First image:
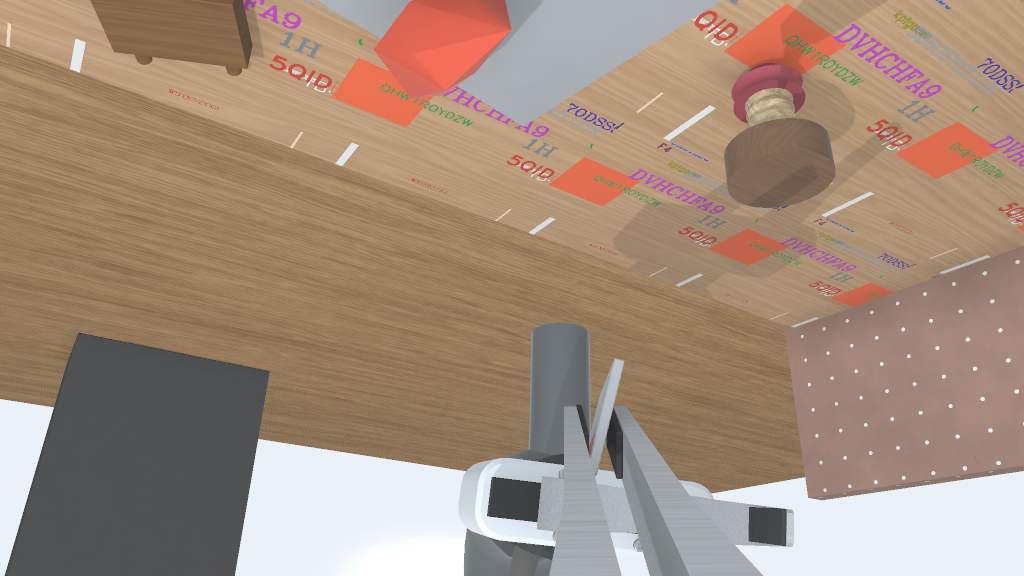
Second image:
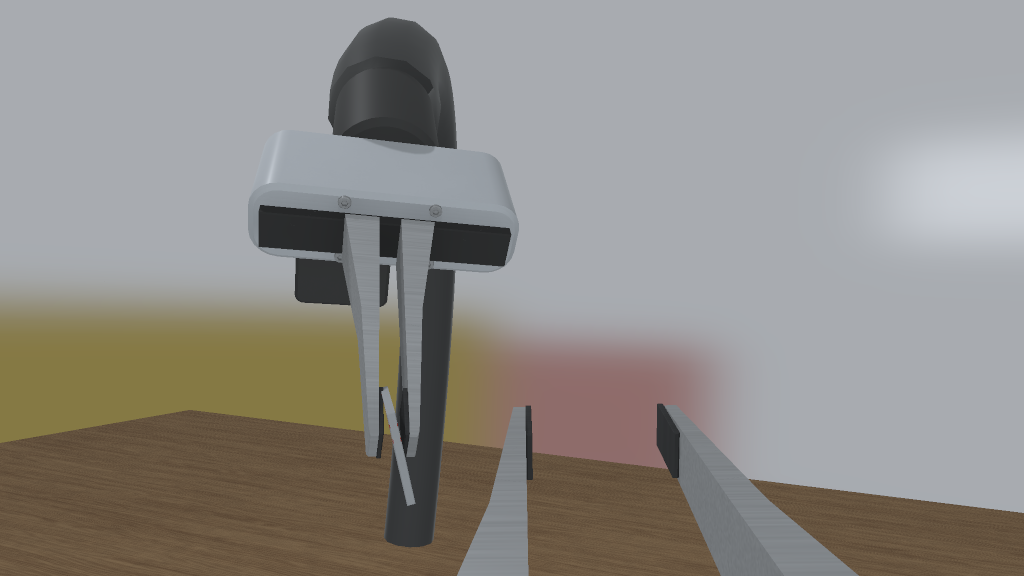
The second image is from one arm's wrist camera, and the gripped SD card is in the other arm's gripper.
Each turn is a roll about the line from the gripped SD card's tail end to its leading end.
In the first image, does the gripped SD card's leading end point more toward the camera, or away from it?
Away

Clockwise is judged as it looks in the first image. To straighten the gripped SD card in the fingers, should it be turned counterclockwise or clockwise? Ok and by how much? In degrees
17 deg counterclockwise

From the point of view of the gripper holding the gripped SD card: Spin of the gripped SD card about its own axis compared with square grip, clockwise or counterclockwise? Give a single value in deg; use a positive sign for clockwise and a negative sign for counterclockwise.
17
